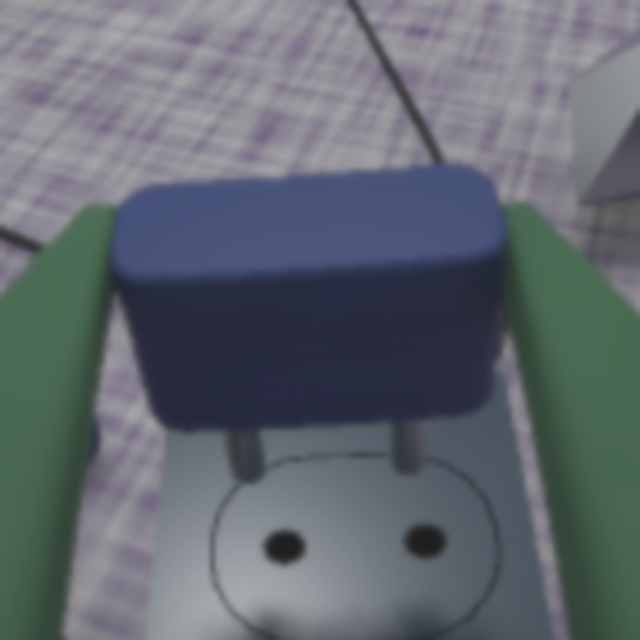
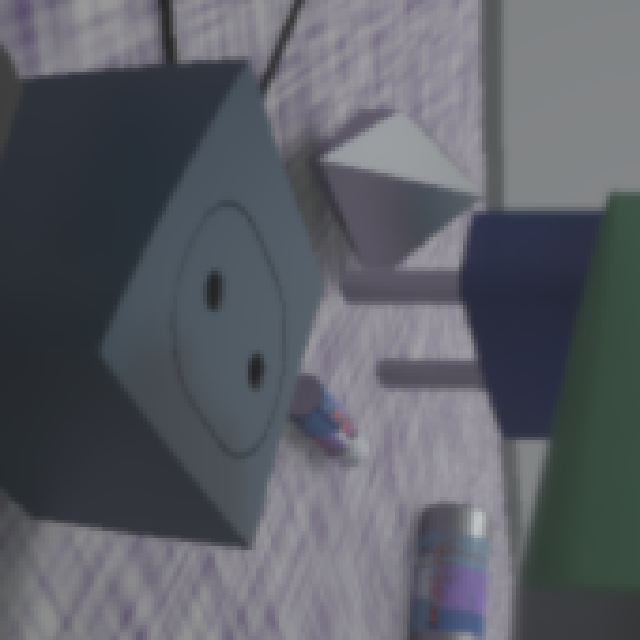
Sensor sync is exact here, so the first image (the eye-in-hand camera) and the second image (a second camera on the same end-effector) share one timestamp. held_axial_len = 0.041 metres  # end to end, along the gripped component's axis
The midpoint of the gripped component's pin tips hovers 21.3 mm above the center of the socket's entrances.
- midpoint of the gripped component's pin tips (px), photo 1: [329, 469]
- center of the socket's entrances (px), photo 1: [355, 544]
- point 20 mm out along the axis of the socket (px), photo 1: [357, 463]
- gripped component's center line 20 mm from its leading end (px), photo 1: [319, 363]
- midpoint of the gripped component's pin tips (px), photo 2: [363, 332]
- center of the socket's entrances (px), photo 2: [236, 333]
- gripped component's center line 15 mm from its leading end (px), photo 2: [469, 333]
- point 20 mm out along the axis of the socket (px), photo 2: [362, 338]
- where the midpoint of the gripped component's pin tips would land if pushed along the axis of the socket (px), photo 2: [225, 327]
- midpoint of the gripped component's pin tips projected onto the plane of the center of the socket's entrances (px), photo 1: [329, 555]
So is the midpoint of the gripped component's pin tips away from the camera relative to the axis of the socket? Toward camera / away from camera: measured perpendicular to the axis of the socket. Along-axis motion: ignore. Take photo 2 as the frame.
no
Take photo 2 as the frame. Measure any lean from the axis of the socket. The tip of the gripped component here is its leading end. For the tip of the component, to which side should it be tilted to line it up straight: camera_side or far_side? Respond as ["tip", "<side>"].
["tip", "camera_side"]
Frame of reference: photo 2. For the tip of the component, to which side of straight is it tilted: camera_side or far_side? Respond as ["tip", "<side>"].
["tip", "far_side"]
